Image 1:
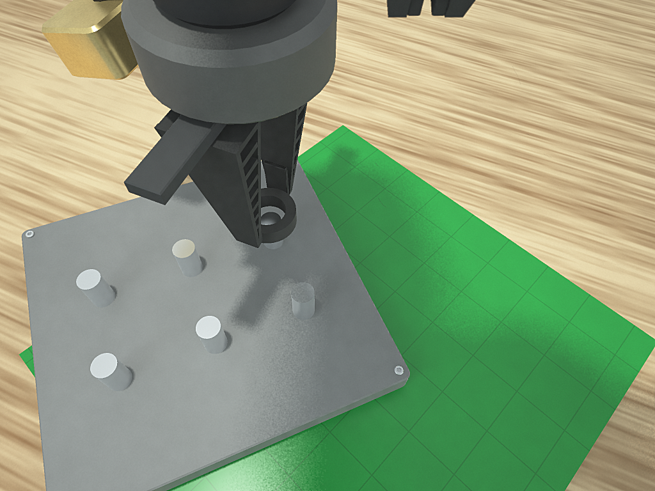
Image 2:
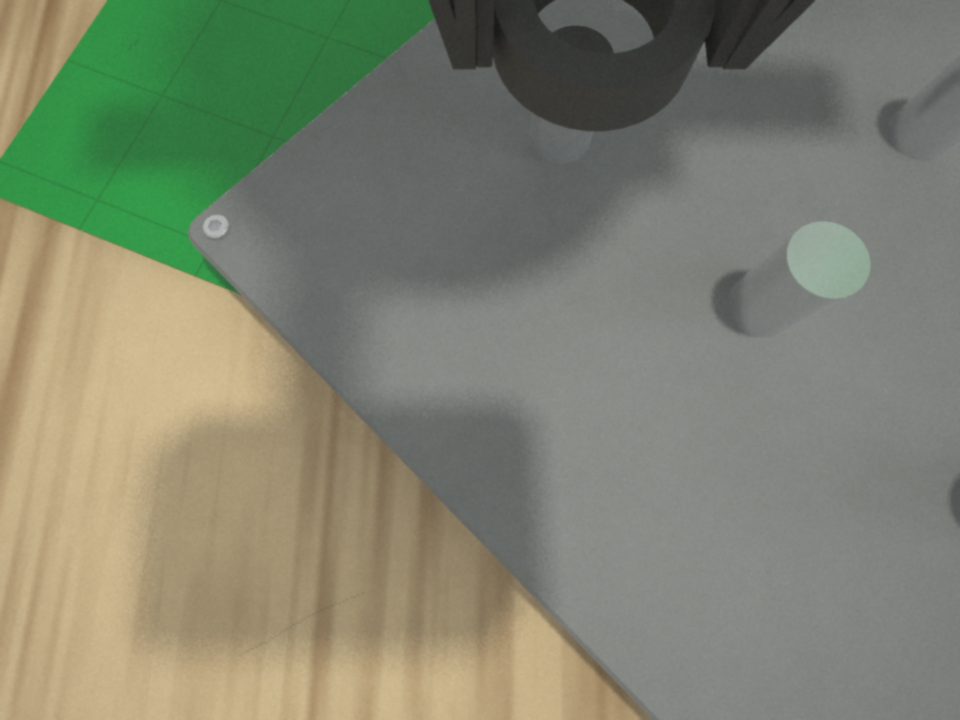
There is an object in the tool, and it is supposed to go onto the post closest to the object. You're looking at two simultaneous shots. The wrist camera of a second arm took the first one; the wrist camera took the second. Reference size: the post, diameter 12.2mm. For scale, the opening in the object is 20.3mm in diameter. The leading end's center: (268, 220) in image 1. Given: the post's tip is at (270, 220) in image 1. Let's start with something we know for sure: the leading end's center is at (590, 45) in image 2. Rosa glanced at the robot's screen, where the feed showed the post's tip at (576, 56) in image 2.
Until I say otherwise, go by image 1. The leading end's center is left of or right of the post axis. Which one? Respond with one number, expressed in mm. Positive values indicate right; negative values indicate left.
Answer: -0.9
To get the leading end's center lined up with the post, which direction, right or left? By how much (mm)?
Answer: Right, 0.9 mm
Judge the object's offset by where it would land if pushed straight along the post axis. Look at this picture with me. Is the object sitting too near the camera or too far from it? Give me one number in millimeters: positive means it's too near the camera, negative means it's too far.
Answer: +1.7 mm
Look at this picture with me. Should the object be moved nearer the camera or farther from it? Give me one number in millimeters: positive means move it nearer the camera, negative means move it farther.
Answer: -1.7 mm
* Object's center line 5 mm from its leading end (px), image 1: (268, 215)
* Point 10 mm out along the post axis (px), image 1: (268, 209)
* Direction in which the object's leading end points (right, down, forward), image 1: [-0.02, 0.53, 0.85]
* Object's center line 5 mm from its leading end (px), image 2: (597, 19)
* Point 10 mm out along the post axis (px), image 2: (587, 5)
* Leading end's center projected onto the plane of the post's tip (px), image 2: (588, 56)
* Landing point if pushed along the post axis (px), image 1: (269, 222)
